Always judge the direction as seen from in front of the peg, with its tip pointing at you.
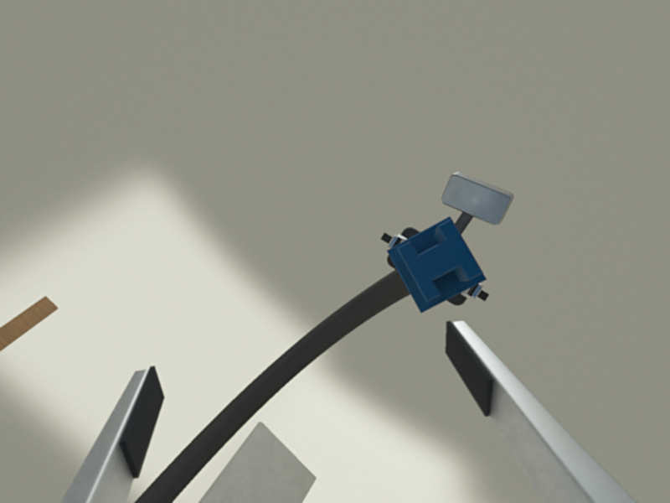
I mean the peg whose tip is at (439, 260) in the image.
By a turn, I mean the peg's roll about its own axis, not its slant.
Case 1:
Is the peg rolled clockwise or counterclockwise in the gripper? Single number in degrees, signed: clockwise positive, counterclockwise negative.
30
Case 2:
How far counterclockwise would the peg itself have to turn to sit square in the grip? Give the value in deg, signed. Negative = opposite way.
30
